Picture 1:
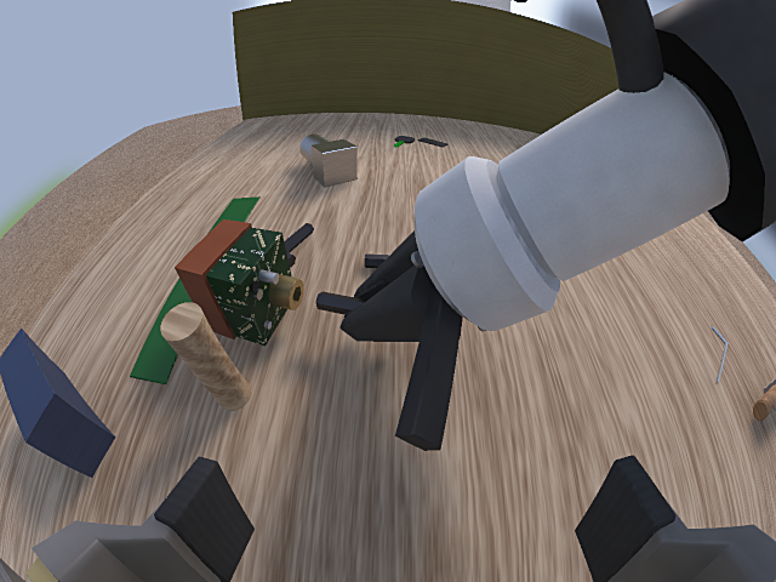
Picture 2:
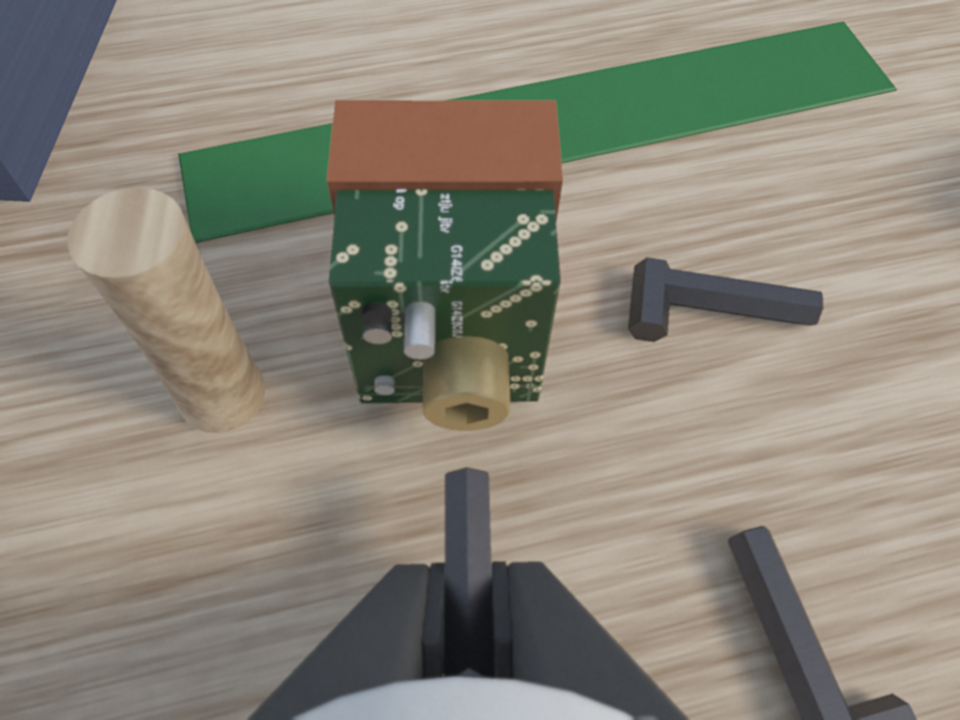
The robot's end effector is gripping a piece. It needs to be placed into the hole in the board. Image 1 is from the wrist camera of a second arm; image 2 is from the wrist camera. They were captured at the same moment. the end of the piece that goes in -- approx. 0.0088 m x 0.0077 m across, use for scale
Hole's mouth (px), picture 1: (297, 294)
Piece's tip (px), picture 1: (319, 300)
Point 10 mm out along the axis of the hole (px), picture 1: (315, 299)
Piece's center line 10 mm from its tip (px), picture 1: (338, 303)
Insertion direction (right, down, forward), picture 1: [-0.97, -0.21, 0.15]
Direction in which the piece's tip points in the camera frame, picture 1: [-0.97, -0.17, 0.18]
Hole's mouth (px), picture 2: (466, 413)
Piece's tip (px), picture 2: (467, 476)
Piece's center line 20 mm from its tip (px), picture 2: (468, 590)
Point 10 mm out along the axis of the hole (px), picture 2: (467, 465)
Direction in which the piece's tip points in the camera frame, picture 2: [-0.02, -0.85, 0.53]
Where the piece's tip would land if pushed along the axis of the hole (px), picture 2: (466, 413)
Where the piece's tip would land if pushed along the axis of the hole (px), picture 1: (297, 294)
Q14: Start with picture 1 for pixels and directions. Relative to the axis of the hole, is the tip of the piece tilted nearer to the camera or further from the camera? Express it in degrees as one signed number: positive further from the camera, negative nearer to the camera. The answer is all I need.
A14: 2
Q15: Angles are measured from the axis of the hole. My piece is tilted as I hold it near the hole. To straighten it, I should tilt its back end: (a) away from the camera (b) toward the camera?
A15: a
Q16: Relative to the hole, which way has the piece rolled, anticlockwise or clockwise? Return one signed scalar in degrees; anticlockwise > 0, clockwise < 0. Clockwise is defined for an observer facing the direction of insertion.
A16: 2
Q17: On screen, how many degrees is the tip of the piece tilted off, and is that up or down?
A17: 2°, down
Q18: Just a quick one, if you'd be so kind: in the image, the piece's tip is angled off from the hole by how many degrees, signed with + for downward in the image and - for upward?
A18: +2°
